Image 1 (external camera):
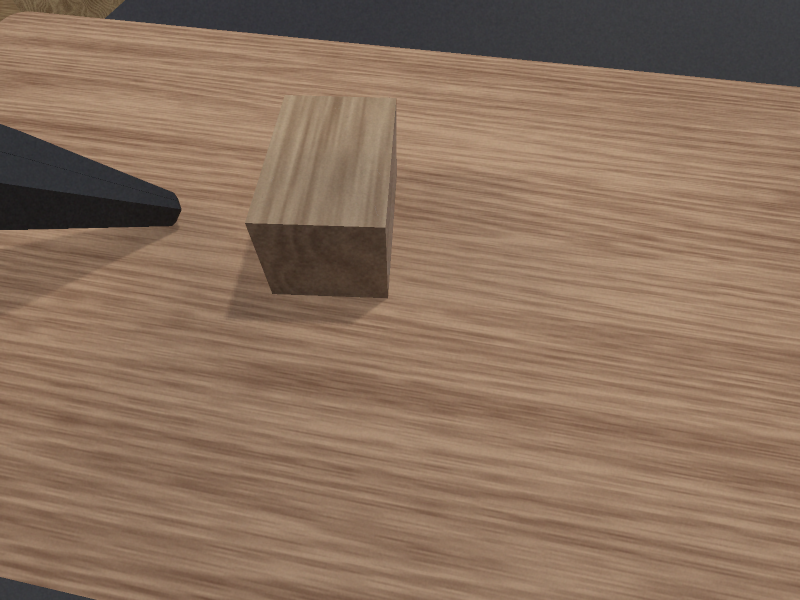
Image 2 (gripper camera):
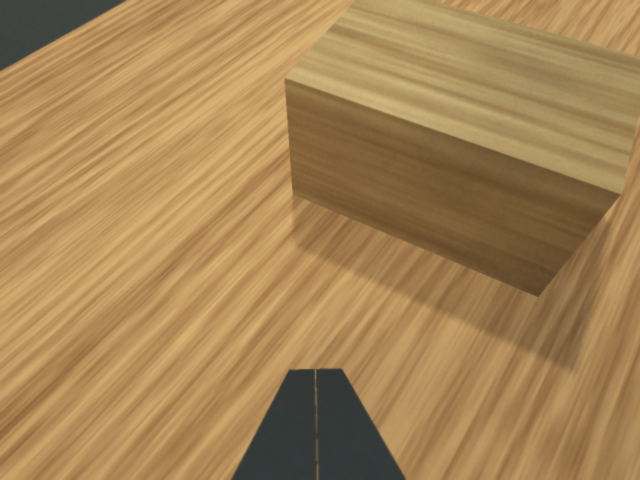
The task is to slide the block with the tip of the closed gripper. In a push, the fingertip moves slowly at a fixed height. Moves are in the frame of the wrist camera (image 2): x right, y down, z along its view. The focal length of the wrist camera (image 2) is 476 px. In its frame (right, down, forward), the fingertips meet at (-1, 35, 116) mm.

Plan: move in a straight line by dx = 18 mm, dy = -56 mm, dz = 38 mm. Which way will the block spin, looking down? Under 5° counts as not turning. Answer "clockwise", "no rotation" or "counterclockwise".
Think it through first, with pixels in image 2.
The push goes from (315, 384) to (371, 176).
In image 2, it goes mostly up.
The center of mass is at (451, 134). Projected to the push's height, it's at (439, 171).
The push's line passes left of the center of mass.
Pushing up, left of the center of mass, turns it clockwise.
Answer: clockwise
